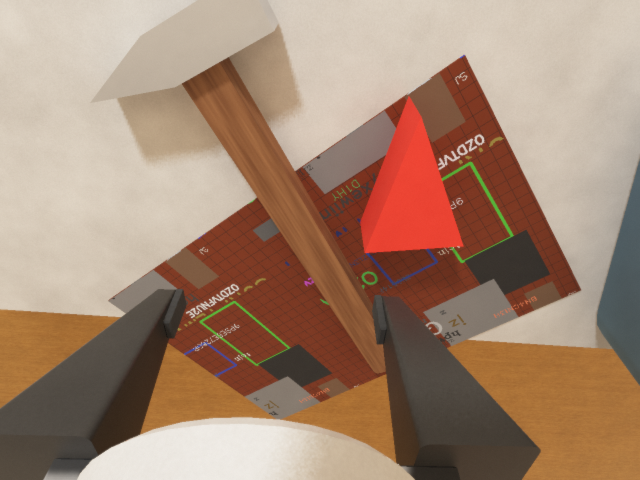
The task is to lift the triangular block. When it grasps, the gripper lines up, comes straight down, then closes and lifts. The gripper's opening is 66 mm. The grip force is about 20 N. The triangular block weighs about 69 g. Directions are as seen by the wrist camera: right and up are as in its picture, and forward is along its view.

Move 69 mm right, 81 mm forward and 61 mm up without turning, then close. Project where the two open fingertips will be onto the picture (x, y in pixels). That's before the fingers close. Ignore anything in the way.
(360, 164) and (479, 169)

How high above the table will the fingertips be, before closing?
19 mm

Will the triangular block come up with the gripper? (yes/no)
yes

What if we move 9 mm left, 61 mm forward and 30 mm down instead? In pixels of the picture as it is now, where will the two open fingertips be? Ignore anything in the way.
(206, 339) and (338, 343)

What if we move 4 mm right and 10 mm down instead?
(197, 325) and (384, 331)

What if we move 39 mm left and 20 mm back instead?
(34, 306) and (254, 312)

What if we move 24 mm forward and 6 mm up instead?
(204, 274) and (365, 280)

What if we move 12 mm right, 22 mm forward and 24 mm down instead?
(233, 349) and (396, 354)

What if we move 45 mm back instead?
(125, 322) and (396, 330)

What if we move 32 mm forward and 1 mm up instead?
(209, 284) and (363, 289)
